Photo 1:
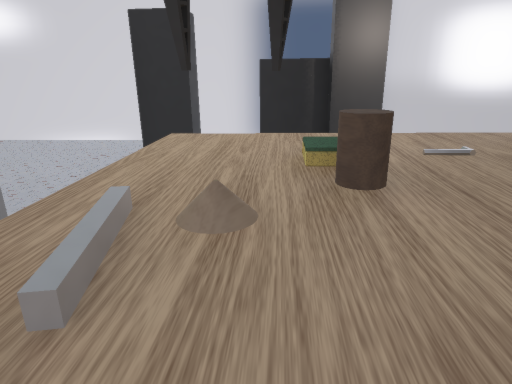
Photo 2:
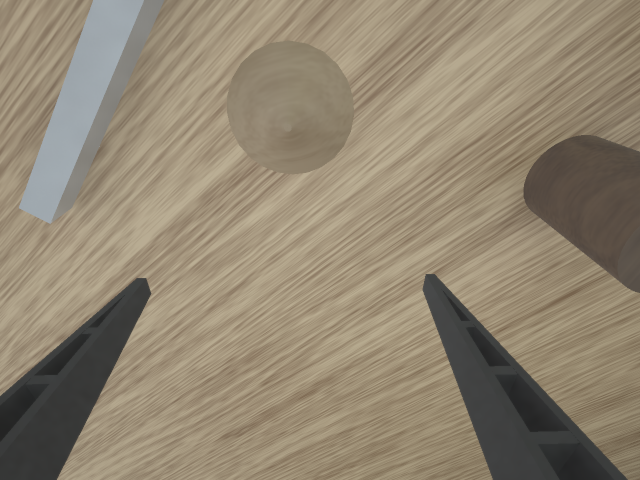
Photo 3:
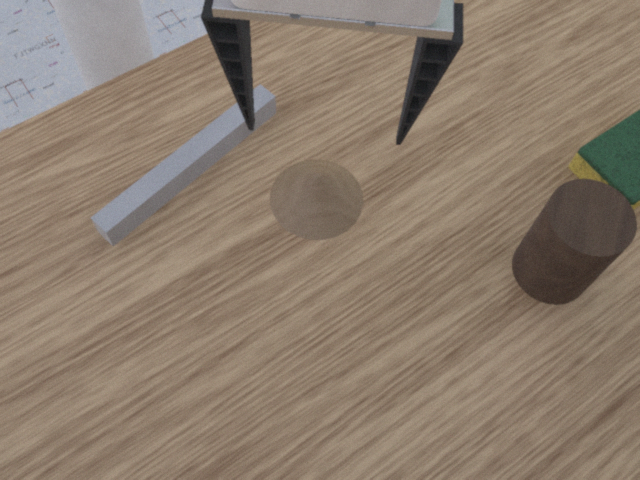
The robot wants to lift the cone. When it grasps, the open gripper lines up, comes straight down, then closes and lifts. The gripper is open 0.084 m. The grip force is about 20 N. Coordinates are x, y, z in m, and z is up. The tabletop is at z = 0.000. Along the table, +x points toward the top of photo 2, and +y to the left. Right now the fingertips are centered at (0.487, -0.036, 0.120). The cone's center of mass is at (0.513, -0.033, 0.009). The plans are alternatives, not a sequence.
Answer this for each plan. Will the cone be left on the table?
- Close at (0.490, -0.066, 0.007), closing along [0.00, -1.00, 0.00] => Yes
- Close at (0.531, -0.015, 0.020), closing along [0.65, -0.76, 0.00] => Yes
